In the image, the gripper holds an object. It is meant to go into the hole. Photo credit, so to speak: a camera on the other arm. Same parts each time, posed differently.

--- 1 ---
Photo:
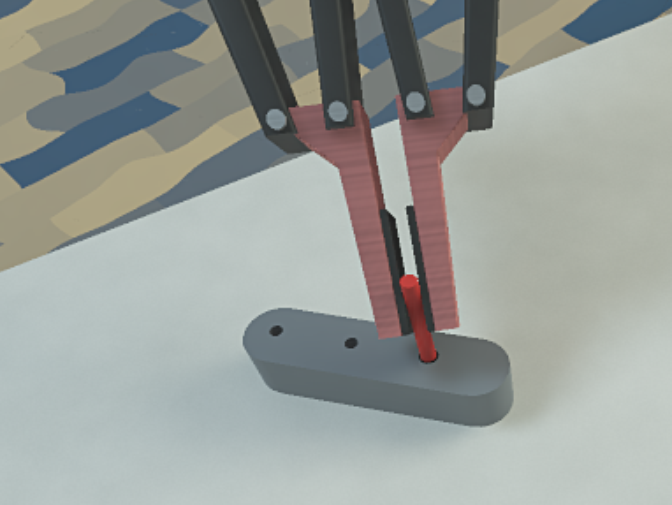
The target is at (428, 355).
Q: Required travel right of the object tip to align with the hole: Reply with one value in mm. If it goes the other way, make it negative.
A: 0.0

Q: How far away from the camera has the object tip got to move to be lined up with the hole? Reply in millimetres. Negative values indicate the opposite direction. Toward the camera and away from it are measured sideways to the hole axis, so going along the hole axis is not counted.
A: 0.0

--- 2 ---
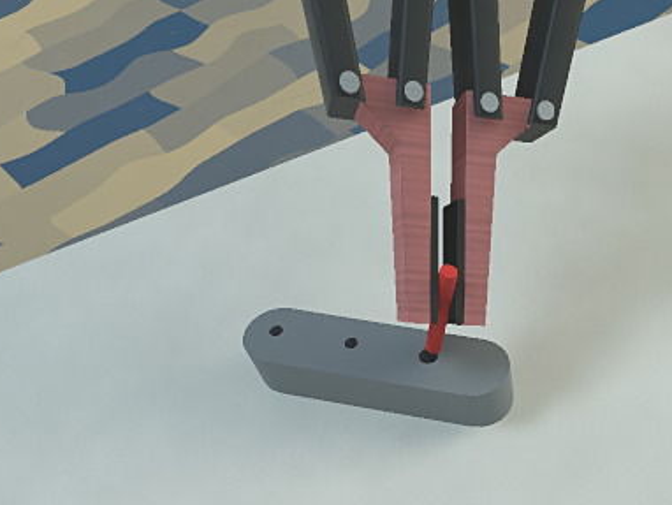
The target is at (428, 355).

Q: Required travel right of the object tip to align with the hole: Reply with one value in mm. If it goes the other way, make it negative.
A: -2.0

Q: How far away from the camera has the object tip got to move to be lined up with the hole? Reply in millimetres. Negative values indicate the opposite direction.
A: -0.9

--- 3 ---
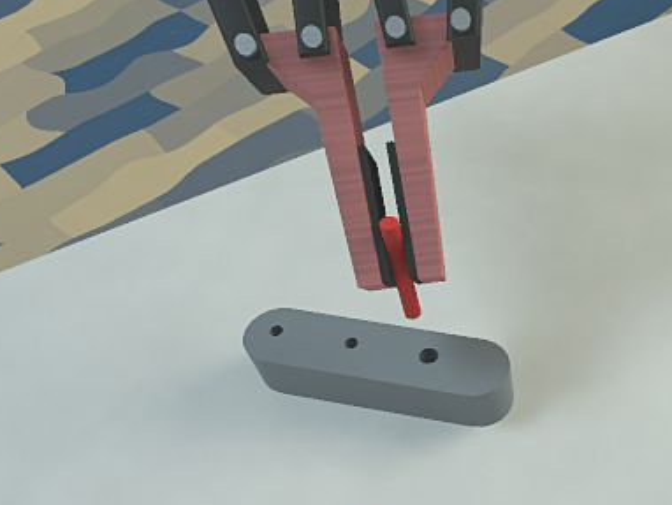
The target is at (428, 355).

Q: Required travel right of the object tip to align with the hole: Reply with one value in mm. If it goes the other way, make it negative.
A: 1.1

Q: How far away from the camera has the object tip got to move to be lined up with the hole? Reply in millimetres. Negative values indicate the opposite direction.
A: -1.1

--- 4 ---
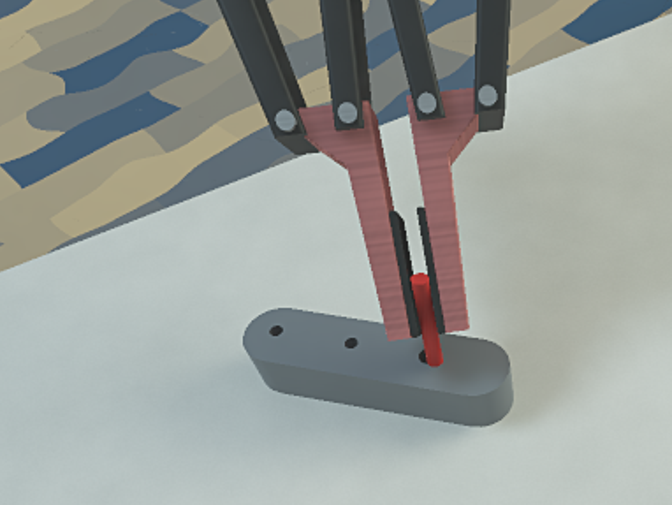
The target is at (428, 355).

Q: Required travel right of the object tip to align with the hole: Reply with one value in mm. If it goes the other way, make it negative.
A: -1.5

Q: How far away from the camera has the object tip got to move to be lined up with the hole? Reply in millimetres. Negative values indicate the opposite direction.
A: 2.9

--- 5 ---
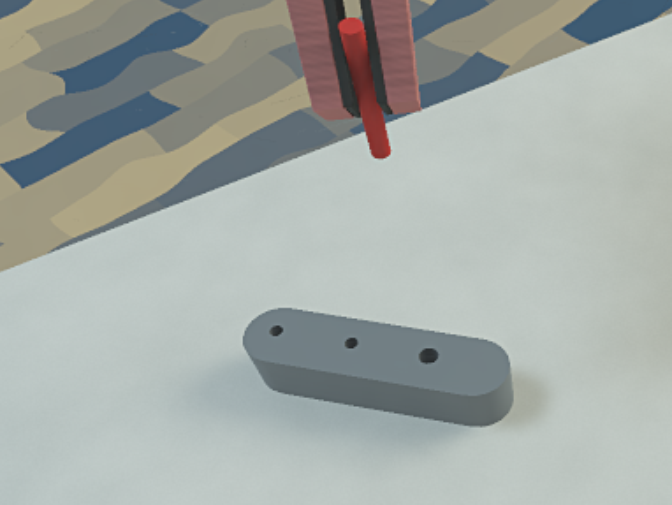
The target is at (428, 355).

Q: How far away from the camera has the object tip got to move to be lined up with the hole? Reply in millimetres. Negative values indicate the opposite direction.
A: -10.5
